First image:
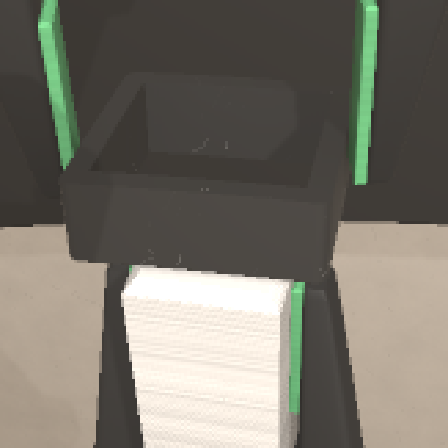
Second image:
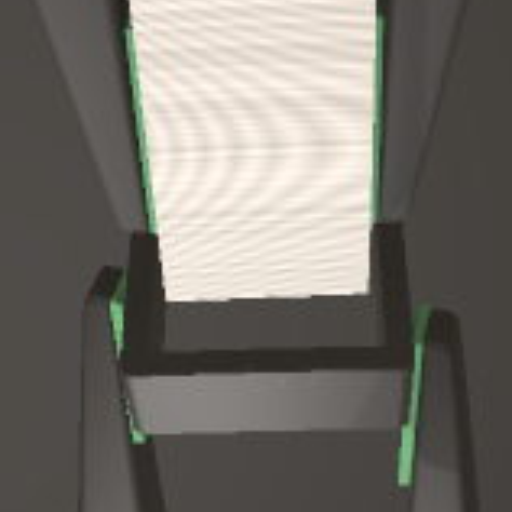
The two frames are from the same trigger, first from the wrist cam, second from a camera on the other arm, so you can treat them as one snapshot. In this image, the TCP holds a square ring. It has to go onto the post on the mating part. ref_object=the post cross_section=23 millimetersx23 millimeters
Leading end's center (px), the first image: x=219, y=203
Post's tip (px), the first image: x=217, y=241
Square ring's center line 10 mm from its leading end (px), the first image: x=218, y=143
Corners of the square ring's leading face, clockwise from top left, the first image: x=134, y=140, x=353, y=158, x=326, y=286, x=66, y=261
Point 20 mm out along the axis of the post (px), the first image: x=211, y=129
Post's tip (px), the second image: x=264, y=246
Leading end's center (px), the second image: x=266, y=261
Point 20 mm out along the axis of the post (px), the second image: x=269, y=361
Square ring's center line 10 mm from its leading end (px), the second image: x=269, y=312
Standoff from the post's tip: 4.8 mm
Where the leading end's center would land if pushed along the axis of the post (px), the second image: x=265, y=232
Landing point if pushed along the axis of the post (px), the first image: x=221, y=228

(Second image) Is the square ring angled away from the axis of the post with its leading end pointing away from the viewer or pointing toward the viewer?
Toward

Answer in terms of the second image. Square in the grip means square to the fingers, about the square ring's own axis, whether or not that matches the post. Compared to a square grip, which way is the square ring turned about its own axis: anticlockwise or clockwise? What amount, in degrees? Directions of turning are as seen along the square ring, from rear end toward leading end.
Clockwise, 13°

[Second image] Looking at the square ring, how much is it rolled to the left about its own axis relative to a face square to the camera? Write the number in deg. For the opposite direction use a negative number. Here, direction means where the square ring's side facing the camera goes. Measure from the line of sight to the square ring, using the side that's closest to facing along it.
+3

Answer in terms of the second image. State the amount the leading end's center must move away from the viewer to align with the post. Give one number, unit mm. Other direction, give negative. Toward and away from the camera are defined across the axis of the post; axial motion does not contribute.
-2.8

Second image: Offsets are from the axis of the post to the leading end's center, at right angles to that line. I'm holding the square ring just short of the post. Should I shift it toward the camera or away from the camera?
I should shift it toward the camera.

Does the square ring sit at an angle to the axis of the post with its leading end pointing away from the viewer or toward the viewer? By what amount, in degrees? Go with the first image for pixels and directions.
Toward, 8°
